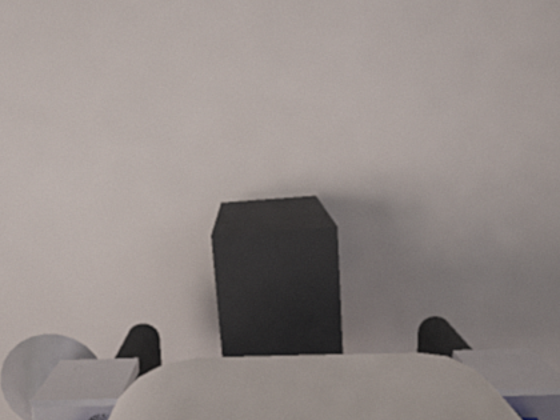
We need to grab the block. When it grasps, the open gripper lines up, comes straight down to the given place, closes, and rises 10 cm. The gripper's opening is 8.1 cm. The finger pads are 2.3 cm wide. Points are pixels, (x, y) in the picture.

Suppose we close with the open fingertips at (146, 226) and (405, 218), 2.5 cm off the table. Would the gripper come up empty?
No
